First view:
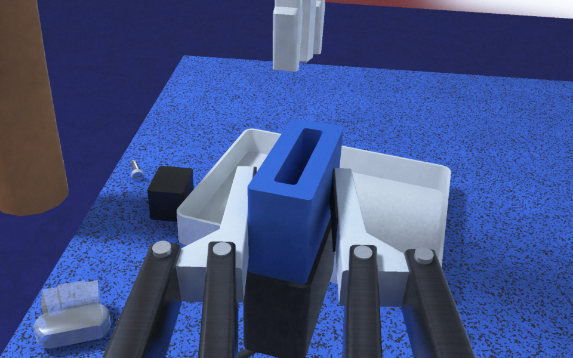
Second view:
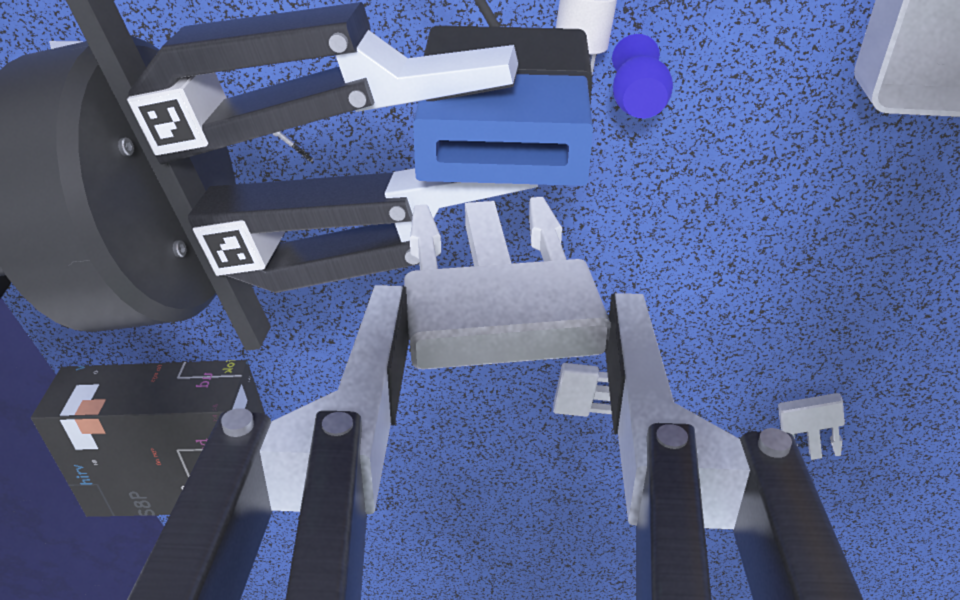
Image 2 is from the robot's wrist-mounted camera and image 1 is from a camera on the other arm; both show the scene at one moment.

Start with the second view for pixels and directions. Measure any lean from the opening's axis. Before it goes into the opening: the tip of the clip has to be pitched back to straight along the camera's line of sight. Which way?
Toward the lens

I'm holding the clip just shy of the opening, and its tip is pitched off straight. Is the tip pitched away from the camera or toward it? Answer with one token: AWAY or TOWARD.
AWAY

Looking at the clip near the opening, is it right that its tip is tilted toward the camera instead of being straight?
No

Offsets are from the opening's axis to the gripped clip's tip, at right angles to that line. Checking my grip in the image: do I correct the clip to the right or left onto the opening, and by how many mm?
Right, 4.5 mm

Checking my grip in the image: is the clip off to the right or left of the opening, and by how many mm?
Left, 4.5 mm

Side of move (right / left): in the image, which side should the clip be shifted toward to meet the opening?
Right

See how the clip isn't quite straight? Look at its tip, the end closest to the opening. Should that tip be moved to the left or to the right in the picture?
Right
